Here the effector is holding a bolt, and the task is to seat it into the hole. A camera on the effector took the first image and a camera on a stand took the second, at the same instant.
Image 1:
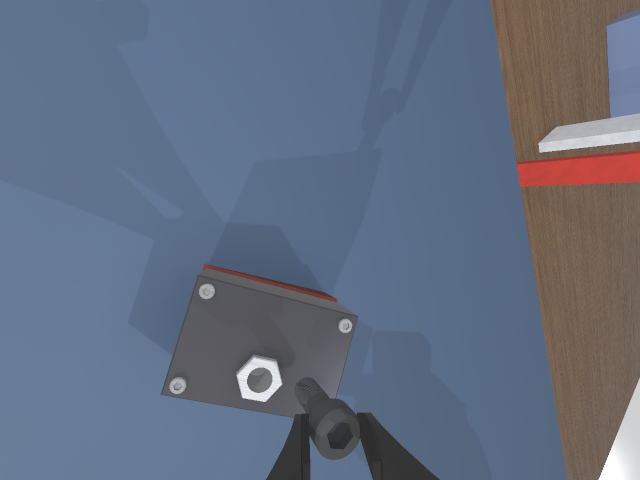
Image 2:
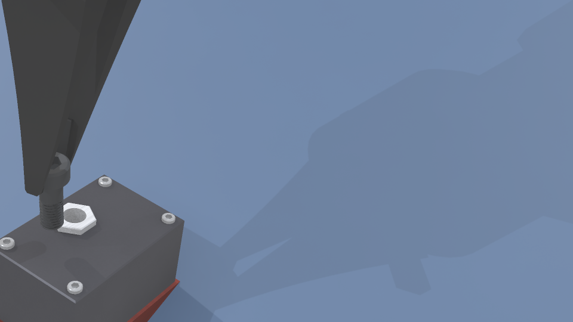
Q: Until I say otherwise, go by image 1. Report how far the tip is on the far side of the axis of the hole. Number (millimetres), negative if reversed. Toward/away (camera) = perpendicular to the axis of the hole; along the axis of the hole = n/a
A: 7.1
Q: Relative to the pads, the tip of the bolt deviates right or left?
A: Left
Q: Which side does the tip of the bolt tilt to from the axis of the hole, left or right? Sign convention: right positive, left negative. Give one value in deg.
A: -6
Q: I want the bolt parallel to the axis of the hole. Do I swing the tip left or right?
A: Right
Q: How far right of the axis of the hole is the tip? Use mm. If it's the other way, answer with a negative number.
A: 16.3
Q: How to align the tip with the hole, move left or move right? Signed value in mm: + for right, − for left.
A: -16.3
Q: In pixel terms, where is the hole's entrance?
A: (259, 380)
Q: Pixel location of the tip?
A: (305, 388)
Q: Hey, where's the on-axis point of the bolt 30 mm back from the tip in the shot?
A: (334, 427)
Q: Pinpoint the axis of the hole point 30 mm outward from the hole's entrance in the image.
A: (265, 416)
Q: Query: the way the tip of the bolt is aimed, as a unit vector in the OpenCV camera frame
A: [-0.33, 0.01, 0.94]
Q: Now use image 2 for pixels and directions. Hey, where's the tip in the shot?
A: (52, 222)
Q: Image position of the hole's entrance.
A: (74, 215)
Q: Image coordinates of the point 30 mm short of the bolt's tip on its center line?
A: (50, 170)
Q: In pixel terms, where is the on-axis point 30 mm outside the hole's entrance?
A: (77, 162)
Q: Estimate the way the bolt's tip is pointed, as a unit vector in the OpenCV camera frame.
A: [-0.16, 0.75, 0.65]
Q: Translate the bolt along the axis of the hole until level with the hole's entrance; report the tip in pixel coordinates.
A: (51, 237)
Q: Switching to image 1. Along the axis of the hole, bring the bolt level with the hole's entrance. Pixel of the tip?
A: (301, 380)
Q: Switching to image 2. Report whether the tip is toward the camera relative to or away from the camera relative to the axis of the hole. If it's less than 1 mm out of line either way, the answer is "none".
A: Toward
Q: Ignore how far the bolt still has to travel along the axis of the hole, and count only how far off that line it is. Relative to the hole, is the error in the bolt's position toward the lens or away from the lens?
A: Toward the lens
